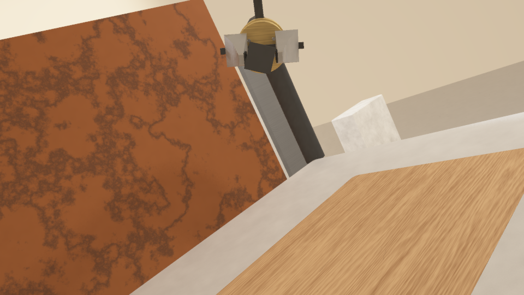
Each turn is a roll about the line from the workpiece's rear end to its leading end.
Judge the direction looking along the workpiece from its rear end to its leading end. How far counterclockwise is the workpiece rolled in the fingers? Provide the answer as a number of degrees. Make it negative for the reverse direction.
16.6
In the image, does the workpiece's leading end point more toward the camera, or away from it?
toward
